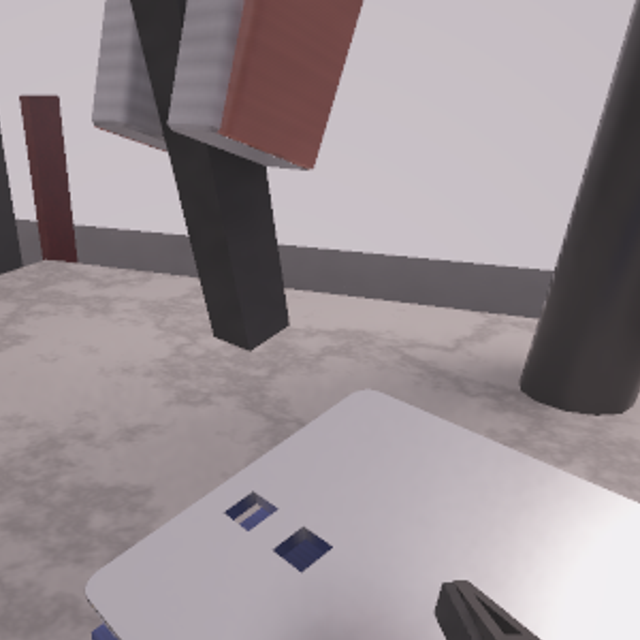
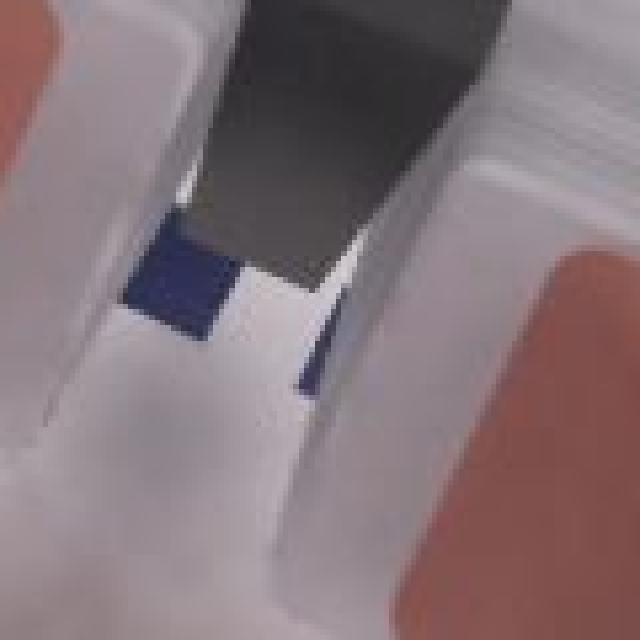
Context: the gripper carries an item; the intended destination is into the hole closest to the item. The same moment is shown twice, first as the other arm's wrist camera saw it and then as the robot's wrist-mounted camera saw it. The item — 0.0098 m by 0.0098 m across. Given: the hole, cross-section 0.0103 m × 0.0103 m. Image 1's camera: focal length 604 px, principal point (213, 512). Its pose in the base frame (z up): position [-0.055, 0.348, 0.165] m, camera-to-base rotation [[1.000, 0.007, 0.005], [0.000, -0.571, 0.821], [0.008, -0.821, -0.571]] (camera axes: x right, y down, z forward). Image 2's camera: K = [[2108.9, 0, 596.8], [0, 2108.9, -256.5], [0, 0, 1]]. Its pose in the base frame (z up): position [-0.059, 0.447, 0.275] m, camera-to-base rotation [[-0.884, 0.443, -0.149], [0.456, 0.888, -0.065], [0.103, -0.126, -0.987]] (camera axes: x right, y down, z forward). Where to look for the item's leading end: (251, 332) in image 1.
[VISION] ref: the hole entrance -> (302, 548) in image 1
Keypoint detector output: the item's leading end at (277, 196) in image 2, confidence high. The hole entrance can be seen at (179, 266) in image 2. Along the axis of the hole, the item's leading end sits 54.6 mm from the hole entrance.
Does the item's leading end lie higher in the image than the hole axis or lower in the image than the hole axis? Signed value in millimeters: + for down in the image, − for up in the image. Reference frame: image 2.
3.3
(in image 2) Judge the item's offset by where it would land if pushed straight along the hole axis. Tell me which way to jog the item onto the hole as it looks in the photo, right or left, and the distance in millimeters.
Left, 4.1 millimeters
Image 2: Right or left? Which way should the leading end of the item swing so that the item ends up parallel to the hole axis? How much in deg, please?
0 degrees
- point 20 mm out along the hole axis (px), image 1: (291, 487)
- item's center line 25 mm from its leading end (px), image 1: (221, 183)
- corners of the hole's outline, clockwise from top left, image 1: (271, 550), (303, 525), (333, 547), (301, 573)
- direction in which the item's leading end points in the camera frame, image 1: [0.22, 0.69, 0.69]
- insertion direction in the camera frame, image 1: [0.22, 0.69, 0.69]
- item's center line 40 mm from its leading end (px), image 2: (349, 52)
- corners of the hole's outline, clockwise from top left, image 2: (156, 189), (257, 240), (203, 344), (100, 293)
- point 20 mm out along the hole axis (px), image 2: (191, 230)
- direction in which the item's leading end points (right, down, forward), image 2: [-0.23, 0.37, 0.90]
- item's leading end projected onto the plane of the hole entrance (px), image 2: (223, 305)
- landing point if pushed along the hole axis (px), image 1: (292, 534)
